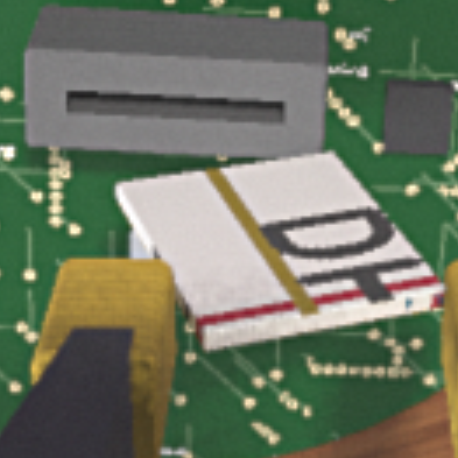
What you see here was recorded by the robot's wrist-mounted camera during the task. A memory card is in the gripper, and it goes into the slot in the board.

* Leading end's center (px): (226, 175)
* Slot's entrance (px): (176, 107)
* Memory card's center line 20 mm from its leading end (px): (287, 260)
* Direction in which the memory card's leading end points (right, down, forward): [-0.41, -0.45, 0.79]
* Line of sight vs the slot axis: 24.6°
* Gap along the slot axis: 15.0 mm
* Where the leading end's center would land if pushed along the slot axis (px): (233, 117)
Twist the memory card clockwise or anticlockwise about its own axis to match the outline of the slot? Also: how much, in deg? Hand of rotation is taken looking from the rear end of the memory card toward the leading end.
2.4° clockwise
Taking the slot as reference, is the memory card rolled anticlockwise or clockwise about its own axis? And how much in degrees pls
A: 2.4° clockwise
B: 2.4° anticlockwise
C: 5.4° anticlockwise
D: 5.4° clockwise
B
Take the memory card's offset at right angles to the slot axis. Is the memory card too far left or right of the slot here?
right
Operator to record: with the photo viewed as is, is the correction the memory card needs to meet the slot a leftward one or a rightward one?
Leftward
